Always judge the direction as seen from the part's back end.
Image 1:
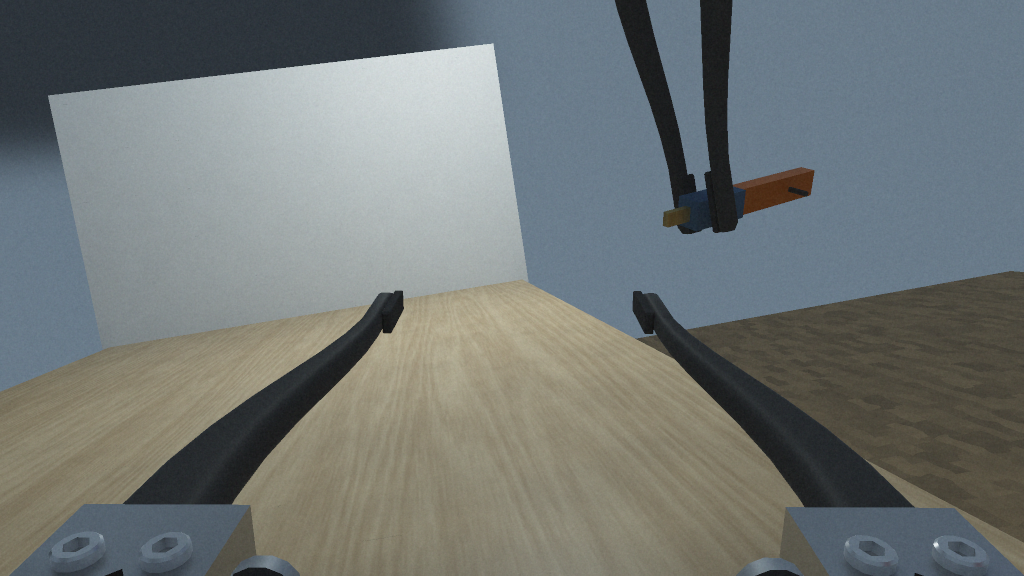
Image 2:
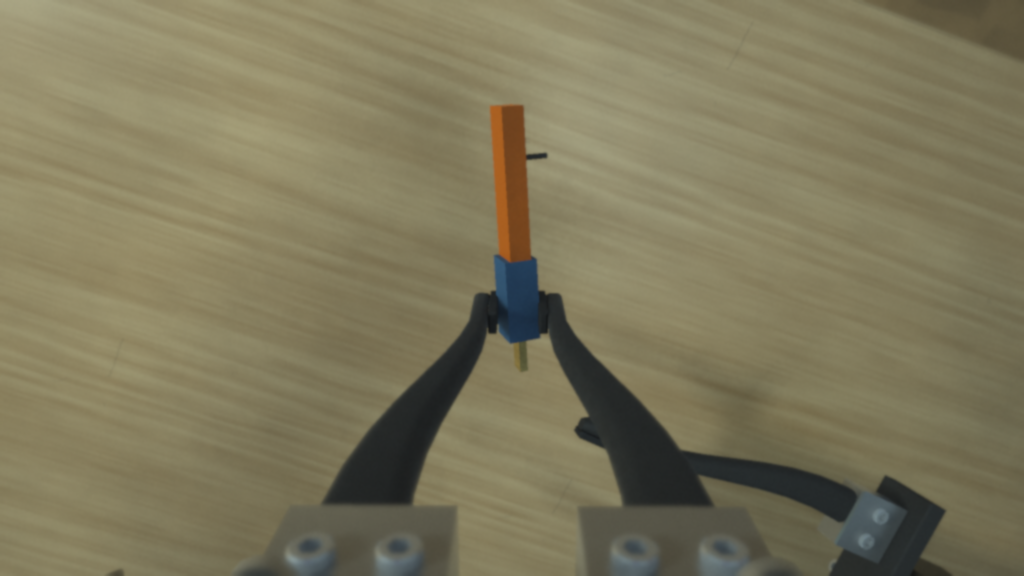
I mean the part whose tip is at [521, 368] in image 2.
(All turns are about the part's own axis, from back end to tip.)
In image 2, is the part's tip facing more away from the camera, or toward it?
Away
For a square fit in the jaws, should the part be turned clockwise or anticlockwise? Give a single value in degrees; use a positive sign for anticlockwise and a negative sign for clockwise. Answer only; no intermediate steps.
-19
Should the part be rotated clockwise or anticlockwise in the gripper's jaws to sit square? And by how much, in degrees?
Clockwise, 19°
